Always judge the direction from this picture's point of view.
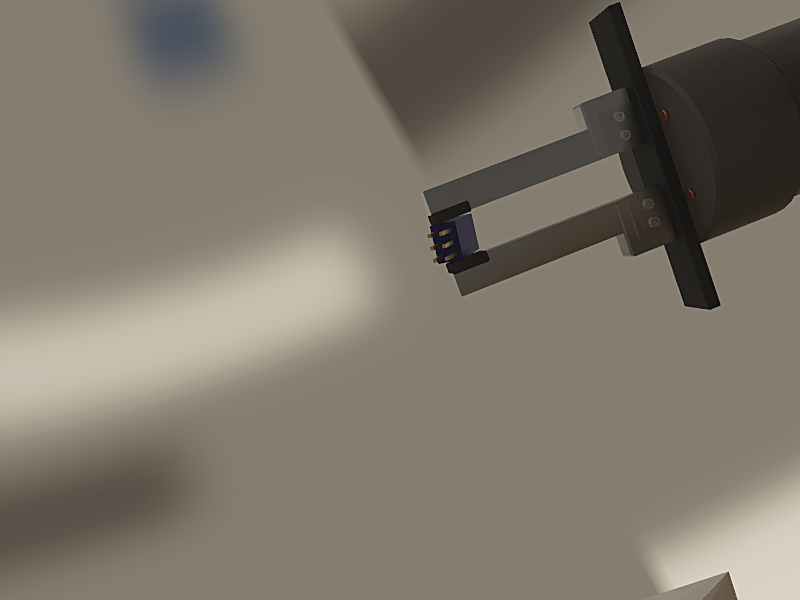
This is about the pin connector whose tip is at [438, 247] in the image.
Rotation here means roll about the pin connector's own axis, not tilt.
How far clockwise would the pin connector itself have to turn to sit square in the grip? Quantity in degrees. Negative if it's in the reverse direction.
-7.7
